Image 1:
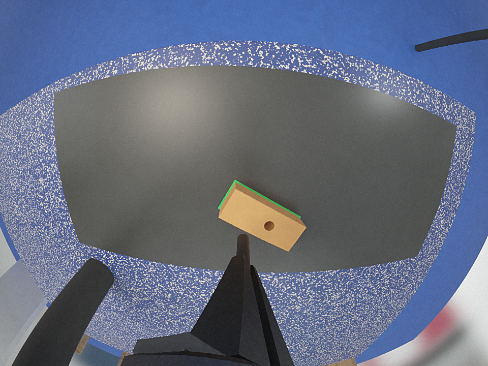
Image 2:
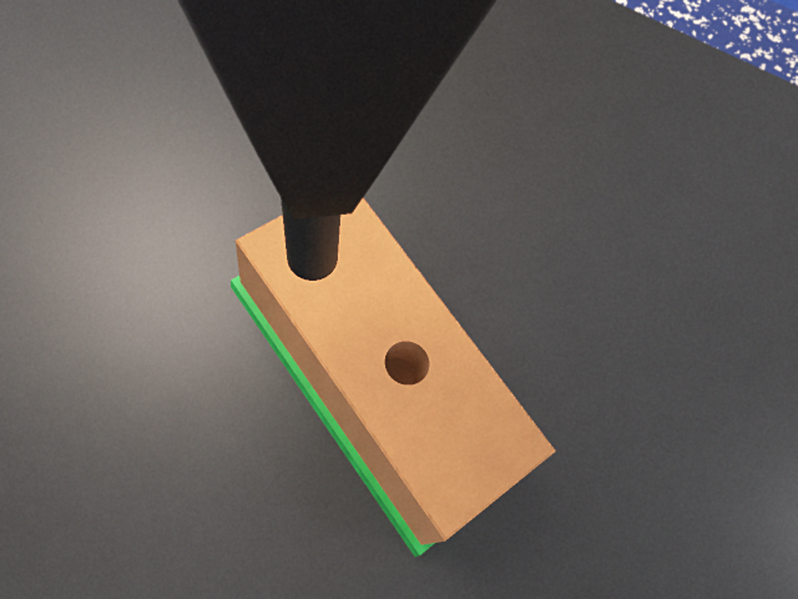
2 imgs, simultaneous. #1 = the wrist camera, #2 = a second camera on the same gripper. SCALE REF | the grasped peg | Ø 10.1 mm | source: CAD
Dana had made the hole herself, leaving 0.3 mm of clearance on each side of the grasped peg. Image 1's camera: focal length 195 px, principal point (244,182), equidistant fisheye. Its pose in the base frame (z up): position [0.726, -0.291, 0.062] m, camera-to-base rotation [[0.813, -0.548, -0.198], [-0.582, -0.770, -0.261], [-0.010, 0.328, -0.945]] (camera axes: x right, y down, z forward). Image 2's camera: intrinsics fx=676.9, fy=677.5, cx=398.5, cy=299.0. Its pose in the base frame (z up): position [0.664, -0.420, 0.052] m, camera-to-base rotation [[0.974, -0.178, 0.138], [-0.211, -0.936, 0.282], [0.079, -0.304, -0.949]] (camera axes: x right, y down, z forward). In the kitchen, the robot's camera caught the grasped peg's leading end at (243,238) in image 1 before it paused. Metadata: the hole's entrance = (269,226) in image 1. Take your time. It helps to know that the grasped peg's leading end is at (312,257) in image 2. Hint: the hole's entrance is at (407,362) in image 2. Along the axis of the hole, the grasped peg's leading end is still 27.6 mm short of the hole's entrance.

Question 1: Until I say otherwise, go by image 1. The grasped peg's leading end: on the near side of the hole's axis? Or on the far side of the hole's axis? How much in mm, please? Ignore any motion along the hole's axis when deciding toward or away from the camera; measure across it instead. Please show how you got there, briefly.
Image 1: leading end at (243,238), hole at (269,226)
Image 2: leading end at (312,257), hole at (407,362)
Let g be the gap along the axis, d the offset away from image 1's camera, and s the offset to the right in image 1
s ≈ -26.1 mm
In image 1 it looks 2.5 mm out along the axis: 0.47 g + 0.87 d + 0.12 s = 2.5
In image 2 it looks 7.2 mm out along the axis: 0.33 g - 0.88 d + 0.35 s = 7.2
Solving: g = 27.4 mm, d = -8.3 mm
Final answer: 8.3 mm to the near side

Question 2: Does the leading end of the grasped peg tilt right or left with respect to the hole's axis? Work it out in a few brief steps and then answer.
Leading end at (243,238)
10 mm back along its center line: (243,245)
If it were straight, that would be at (243,244)
The difference has a component of 0.7 px left
At about 1.23 px/mm, that's 0.7 / 1.23 = 0.6 mm
Its tail end leans asin(0.6 / 10) = 3° that way, so its leading end points right
Final answer: Right

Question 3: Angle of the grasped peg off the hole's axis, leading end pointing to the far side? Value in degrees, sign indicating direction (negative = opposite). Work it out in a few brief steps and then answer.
Leading end at (243,238)
10 mm back along its center line: (243,245)
If it were straight, that would be at (243,244)
The difference has a component of 0.2 px to the far side
At about 1.04 px/mm, that's 0.2 / 1.04 = 0.2 mm
Its tail end leans asin(0.2 / 10) = 1° that way, so its leading end points to the near side
Final answer: -1

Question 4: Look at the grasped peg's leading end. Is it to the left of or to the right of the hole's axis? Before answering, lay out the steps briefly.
Leading end at (243,238), hole at (269,226)
Gap along the axis ≈ 27.6 mm
Pushed straight in, it lands at (241,224)
Its miss has a component of 26.4 px left
Scale that way ≈ 1.01 px/mm
Offset = 26.4 / 1.01 = 26.1 mm
Final answer: Left

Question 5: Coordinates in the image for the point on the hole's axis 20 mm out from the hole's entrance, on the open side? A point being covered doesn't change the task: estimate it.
(272,235)

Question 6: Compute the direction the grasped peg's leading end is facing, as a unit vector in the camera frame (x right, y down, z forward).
[0.00, -0.27, 0.96]

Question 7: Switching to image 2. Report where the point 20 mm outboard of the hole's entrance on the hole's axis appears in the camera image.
(424,336)

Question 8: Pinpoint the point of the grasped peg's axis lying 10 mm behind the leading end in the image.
(312,235)

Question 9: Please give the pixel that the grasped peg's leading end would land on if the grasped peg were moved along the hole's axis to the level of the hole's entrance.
(306,306)
